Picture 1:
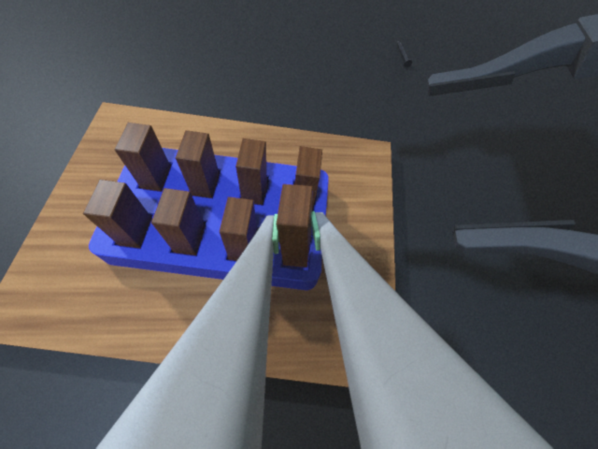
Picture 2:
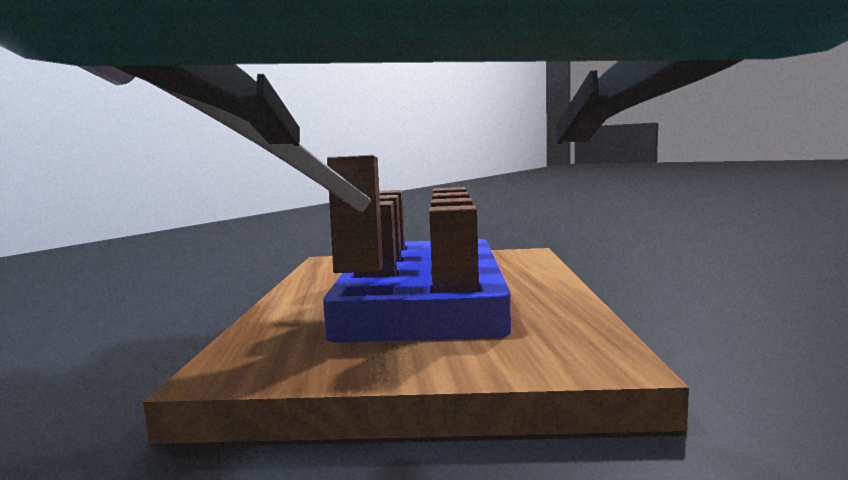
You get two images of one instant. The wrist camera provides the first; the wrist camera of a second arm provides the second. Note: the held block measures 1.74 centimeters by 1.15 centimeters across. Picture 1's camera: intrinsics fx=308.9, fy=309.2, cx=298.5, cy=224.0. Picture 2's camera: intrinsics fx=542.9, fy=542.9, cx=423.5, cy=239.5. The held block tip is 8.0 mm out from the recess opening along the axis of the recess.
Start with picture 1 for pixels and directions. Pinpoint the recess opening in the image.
[296, 250]
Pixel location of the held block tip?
[297, 249]
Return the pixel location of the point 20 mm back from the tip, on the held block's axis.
[296, 232]
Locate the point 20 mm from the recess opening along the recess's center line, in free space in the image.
[300, 234]
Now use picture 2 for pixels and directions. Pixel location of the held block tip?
[358, 270]
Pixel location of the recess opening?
[367, 290]
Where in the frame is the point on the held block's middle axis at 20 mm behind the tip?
[356, 218]
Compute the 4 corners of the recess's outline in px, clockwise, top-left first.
[345, 286], [394, 285], [390, 294], [339, 296]
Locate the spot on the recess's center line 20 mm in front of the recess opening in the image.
[364, 239]
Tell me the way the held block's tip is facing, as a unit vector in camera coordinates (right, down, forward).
[0.04, 1.00, 0.08]
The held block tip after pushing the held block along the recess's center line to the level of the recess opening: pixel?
[360, 290]
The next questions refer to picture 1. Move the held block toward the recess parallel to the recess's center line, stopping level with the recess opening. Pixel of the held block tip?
[296, 255]
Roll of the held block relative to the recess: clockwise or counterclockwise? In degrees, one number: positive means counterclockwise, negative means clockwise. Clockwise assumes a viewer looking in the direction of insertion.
0
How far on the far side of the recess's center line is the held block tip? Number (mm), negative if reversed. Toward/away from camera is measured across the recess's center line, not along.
-2.8
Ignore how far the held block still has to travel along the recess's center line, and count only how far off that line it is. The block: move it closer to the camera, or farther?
Farther
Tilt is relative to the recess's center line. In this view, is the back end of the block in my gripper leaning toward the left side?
Yes
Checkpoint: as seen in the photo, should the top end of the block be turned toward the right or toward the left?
right
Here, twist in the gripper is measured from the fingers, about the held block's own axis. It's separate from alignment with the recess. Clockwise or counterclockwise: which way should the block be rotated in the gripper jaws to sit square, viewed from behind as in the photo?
Counterclockwise
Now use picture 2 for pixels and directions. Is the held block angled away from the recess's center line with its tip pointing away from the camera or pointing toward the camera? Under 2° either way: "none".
Toward
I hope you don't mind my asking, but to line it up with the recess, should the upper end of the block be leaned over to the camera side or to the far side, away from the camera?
Camera side
